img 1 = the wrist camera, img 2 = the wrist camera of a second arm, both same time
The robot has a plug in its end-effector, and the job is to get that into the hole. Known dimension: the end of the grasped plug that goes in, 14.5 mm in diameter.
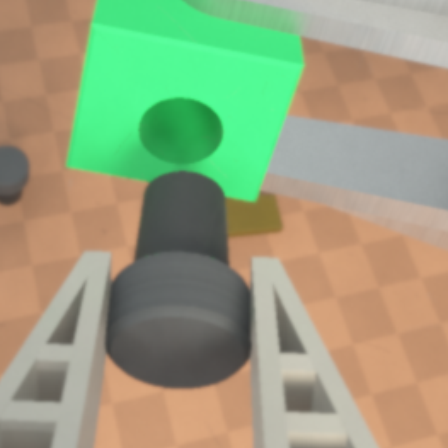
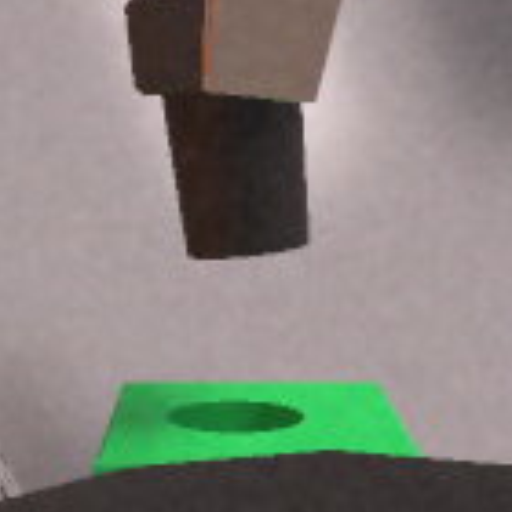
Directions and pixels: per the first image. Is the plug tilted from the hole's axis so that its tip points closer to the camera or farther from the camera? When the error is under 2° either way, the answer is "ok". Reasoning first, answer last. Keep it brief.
If it were straight, the plug would be seen about 43° from end-on
It's seen about 49° from end-on
Its rear end leans 49 - 43 = 6° farther from the camera, so its tip points closer to the camera
Answer: closer
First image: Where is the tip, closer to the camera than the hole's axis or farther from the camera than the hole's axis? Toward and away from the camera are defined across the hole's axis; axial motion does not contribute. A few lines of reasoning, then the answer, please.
The first image: tip at [184, 198], hole at [180, 131]
The second image: tip at [248, 248], hole at [235, 416]
Let g be the gap along the axis, d the offset away from the first image's camera, and s the offset to the right in the first image
s ≈ 1.2 mm
In the first image it looks 10.7 mm out along the axis: 0.62 g + 0.78 d = 10.7
In the second image it looks 17.9 mm out along the axis: 0.97 g - 0.04 d - 0.23 s = 17.9
Solving: g = 18.7 mm, d = -1.1 mm
Answer: closer
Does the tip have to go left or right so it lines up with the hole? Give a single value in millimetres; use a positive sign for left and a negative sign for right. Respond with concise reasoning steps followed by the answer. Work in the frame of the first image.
Tip at [184, 198], hole at [180, 131]
Gap along the axis ≈ 18.7 mm
Pushed straight in, it lands at [187, 126]
Its miss has a component of 6.5 px right
Scale that way ≈ 5.58 px/mm
Offset = 6.5 / 5.58 = 1.2 mm
Answer: 1.2
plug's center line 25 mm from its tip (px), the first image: [178, 336]
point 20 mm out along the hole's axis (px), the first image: [176, 209]
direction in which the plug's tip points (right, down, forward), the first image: [0.04, -0.65, 0.76]
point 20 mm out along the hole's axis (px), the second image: [235, 235]
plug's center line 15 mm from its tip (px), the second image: [233, 109]
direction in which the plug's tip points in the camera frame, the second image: [0.11, 0.98, 0.16]
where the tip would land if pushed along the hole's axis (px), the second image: [247, 418]
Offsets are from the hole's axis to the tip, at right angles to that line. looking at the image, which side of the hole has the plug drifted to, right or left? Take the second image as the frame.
right
